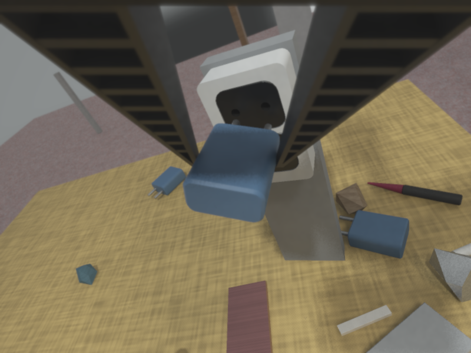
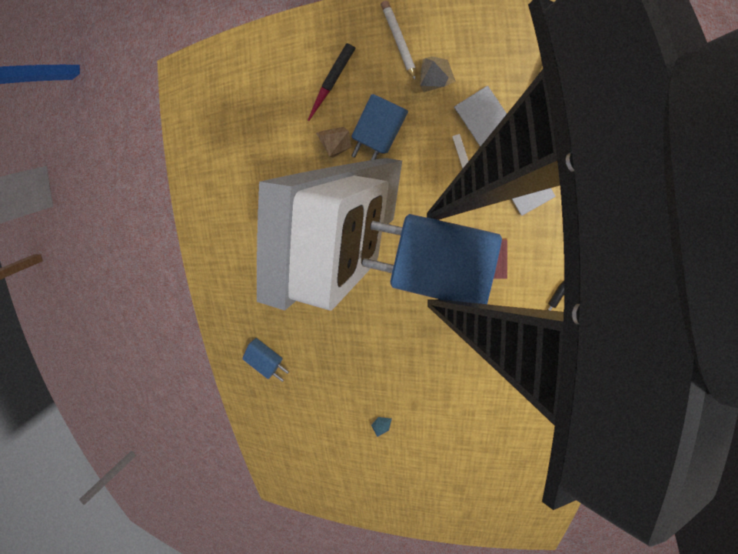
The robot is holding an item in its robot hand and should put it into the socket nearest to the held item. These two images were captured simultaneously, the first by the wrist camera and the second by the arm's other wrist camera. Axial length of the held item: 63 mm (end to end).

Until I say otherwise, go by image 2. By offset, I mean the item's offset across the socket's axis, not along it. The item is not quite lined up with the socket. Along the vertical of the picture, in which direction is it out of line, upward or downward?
Upward
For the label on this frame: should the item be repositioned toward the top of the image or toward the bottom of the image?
Bottom
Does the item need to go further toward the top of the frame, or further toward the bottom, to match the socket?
Further toward the bottom
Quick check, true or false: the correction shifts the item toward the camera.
True
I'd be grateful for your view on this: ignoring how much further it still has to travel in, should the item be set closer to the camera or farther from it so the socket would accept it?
closer
